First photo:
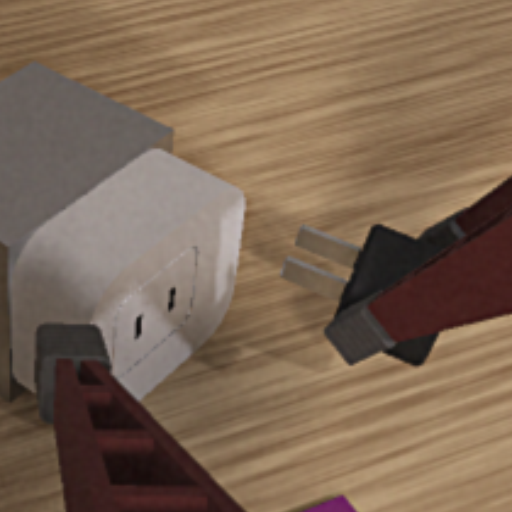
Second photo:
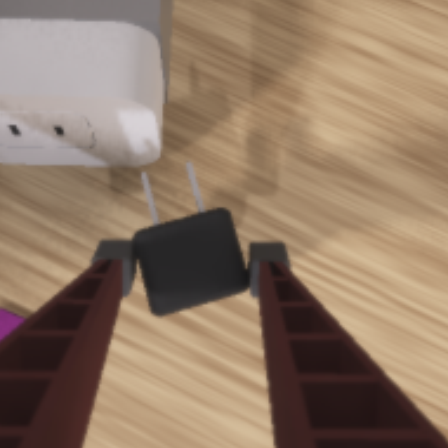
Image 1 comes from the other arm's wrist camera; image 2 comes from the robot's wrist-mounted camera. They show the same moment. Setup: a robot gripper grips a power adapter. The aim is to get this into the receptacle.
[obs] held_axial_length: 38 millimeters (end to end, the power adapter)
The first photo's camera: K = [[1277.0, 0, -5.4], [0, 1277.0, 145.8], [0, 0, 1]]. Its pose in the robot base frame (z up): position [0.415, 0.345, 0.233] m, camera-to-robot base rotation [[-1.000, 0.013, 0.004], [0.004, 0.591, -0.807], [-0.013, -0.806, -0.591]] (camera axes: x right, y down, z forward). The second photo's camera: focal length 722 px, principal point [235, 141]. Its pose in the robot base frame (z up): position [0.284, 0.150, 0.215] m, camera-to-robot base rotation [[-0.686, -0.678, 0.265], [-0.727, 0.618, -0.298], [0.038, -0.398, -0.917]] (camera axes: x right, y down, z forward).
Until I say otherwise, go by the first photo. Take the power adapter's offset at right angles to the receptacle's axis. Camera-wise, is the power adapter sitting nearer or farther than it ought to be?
farther
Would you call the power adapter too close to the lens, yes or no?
No
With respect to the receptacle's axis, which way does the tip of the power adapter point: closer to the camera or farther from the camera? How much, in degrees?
18.0° closer
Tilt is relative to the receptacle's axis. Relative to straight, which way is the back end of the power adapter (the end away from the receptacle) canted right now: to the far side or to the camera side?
Far side
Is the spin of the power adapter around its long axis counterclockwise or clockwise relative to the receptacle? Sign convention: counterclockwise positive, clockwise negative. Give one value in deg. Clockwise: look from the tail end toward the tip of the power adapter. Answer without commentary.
0.2
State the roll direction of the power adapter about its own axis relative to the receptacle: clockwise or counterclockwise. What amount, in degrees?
0.2° counterclockwise
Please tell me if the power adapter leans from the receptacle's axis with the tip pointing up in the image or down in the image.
down
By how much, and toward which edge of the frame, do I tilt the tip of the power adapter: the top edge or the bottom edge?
6.0° toward the top edge
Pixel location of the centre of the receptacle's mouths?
[155, 312]
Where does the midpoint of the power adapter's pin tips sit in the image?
[290, 250]
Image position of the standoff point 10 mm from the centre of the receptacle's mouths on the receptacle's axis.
[190, 333]
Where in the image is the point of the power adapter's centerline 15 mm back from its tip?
[349, 274]
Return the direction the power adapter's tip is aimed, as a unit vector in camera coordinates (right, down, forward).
[-0.89, -0.37, 0.27]
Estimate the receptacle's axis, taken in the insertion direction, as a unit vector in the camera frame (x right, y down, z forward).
[-0.73, -0.40, 0.56]
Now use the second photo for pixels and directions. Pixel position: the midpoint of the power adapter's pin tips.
[166, 169]
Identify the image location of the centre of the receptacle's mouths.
[37, 130]
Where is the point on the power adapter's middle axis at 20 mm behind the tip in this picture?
[185, 238]
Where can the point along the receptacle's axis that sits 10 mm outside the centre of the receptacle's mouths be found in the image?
[32, 162]
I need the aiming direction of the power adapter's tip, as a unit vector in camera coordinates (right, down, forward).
[-0.28, -0.93, 0.23]
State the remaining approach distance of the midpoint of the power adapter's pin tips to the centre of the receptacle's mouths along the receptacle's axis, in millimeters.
12.2 mm
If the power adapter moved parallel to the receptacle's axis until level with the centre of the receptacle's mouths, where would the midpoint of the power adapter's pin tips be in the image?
[168, 129]
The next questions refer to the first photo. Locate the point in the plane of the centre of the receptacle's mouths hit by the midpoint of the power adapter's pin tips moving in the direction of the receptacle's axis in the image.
[248, 228]
